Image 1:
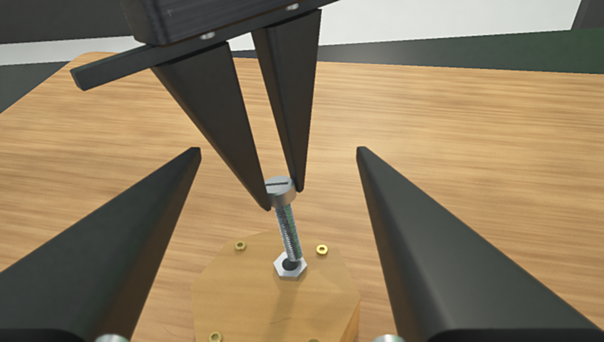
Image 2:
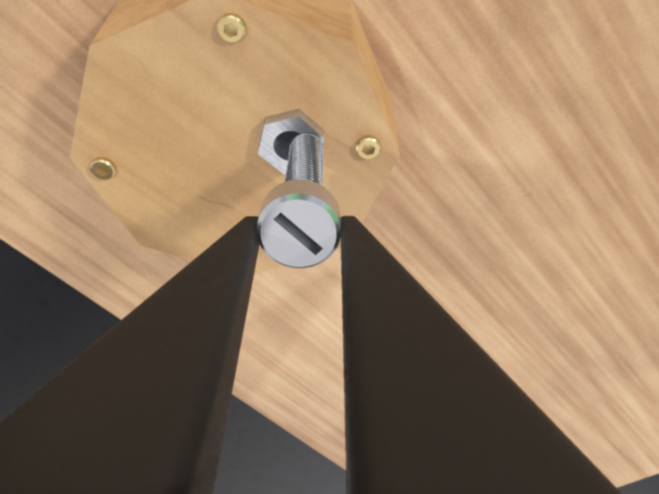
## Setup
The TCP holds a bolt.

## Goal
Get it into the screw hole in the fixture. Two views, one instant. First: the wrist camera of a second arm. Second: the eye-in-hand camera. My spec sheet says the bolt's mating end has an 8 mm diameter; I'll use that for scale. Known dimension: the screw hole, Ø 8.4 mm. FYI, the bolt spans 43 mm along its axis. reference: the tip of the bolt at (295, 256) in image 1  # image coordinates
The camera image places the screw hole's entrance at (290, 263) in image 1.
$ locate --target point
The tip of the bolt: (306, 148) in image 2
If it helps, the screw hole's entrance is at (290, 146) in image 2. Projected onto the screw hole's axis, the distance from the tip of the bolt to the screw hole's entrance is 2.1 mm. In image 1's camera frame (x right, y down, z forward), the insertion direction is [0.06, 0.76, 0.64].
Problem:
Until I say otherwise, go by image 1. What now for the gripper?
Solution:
Swing the bolt's tail end 6.5° to the right and 9.9° toward the viewer, pivoting on its tip. Move the bolt 2.9 mm to the left and 2.7 mm toward the viewer. Then slide it straight in.
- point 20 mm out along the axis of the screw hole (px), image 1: (287, 237)
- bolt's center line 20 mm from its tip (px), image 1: (287, 224)
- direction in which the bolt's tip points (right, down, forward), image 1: [0.19, 0.85, 0.50]
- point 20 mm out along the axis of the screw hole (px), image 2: (286, 196)
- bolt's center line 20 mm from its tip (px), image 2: (303, 182)
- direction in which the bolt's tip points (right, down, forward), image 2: [0.01, -0.49, 0.87]
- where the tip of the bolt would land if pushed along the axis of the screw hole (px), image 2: (307, 143)
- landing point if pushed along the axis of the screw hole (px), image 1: (295, 258)
